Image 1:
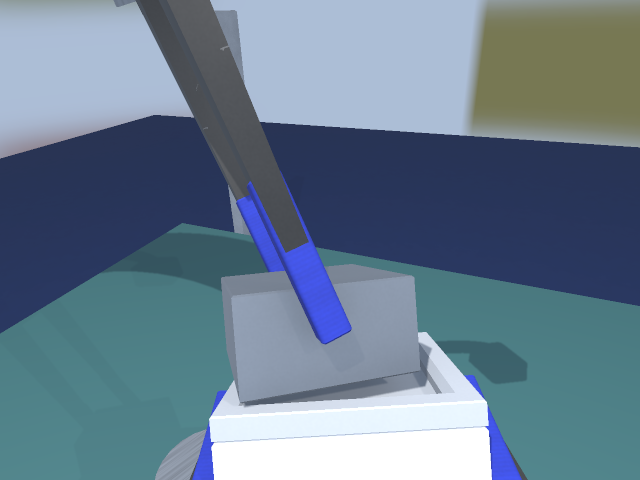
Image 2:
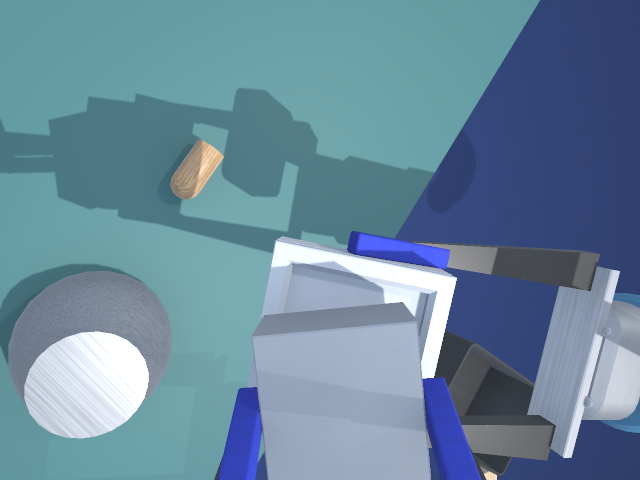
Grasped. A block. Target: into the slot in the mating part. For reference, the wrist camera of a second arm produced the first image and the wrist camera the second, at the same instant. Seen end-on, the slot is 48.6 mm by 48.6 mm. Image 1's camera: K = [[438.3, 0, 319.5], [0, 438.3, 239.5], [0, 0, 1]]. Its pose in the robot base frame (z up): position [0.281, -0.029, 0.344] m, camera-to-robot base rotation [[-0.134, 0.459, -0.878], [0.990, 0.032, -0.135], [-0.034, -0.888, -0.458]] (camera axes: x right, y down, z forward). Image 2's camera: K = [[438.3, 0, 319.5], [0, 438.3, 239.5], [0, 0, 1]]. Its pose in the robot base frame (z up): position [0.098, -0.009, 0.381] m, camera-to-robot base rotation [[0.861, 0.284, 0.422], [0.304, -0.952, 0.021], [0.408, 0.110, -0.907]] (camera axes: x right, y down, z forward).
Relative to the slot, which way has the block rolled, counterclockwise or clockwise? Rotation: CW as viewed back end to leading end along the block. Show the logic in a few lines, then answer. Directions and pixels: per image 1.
Across its leading end, its midline runs from (233, 373) to (382, 349)
Matched to the slot, that would run from (235, 365) to (388, 356)
So it's rolled about 17° counterclockwise
So: Counterclockwise

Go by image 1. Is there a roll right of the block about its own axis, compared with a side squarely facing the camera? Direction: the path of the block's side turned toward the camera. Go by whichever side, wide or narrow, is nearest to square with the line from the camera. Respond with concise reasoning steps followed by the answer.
Across its leading end, its midline runs from (233, 373) to (382, 349)
Square to the camera, that would run from (234, 367) to (387, 354)
So it's rolled about 13° right
So: Yes

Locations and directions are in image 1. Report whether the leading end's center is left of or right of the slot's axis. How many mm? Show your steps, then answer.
Leading end at (311, 361), slot at (343, 364)
Gap along the axis ≈ 1.5 mm
Pushed straight in, it lands at (312, 365)
Its miss has a component of 31.2 px left
Scale that way ≈ 3.3 px/mm
Offset = 31.2 / 3.3 = 9.5 mm
So: Left, 9.5 mm

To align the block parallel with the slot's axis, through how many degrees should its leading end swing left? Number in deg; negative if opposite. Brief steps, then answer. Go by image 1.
Leading end at (311, 361)
10 mm back along its center line: (309, 328)
If it were straight, that would be at (309, 328)
The difference has a component of 0.0 px right
At about 3.3 px/mm, that's 0.0 / 3.3 = 0.0 mm
Its back end leans asin(0.0 / 10) = 0° that way
So: 0

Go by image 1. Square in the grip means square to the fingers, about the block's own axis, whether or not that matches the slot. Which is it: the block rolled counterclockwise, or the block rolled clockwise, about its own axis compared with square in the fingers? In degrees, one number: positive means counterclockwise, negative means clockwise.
2

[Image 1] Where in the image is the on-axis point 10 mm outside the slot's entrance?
(340, 331)

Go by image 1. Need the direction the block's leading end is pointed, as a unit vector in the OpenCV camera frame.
[0.07, 1.00, 0.03]

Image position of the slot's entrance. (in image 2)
(347, 348)

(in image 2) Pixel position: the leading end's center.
(339, 375)

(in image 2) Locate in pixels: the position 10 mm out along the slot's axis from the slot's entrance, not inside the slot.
(348, 358)

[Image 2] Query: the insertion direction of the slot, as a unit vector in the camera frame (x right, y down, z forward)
[0.02, -0.08, 1.00]

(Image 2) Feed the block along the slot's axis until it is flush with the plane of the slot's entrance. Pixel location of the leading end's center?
(339, 373)
